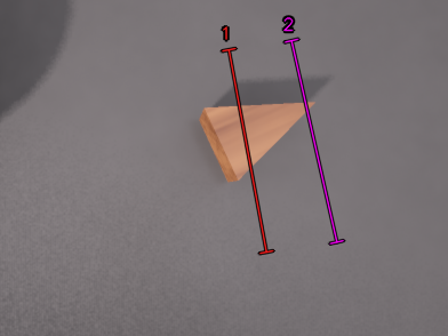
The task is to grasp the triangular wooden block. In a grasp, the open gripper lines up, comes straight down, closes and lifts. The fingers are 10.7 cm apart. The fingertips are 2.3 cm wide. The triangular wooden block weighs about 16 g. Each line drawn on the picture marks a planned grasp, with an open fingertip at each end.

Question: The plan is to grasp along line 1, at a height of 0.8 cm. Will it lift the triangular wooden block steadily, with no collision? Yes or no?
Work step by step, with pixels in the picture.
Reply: Open fingertips: (228, 49) and (266, 252)
Way in: clear.
The fingers overlap it by 1.9 cm from their tips.
Width at the pads: 3.4 cm
Once gripped, the pads press on it head-on.
Weight: about 16 g
Center of mass: (246, 134), 0.2 cm horizontally from the middle of where it's gripped
The pads can hold that.
Answer: Yes
